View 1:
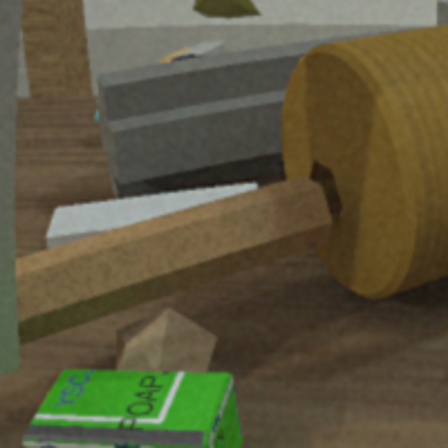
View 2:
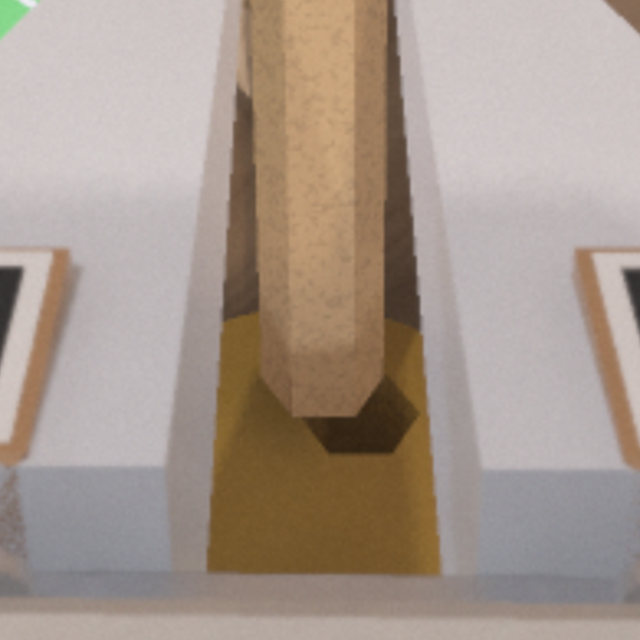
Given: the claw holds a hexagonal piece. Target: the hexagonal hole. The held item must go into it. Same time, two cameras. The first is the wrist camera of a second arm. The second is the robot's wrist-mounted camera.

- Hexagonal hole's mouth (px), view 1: (324, 194)
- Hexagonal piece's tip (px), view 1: (314, 210)
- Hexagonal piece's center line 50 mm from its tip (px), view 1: (110, 272)
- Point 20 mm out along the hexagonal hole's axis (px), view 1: (248, 215)
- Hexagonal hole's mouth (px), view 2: (358, 412)
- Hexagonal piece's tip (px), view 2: (322, 377)
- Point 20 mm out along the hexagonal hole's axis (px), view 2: (358, 298)
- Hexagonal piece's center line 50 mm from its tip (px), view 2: (319, 69)
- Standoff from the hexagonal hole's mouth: 5.4 mm
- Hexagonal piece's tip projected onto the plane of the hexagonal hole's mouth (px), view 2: (322, 407)
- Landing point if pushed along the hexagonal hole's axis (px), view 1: (335, 204)
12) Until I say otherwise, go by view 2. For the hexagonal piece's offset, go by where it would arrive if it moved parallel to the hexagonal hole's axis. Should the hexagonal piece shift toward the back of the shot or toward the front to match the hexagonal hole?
Toward the front
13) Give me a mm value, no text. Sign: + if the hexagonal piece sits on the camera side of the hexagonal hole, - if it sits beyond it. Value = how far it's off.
-0.9
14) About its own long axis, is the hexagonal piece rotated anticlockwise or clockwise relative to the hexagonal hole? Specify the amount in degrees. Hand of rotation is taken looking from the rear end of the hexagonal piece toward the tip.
Anticlockwise, 1°
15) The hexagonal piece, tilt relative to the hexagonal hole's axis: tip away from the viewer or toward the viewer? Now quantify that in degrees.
0°
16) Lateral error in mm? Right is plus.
-5.0 mm
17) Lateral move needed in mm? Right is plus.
5.0 mm
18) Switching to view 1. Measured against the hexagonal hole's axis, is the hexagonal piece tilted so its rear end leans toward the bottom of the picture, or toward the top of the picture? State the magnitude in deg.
0°
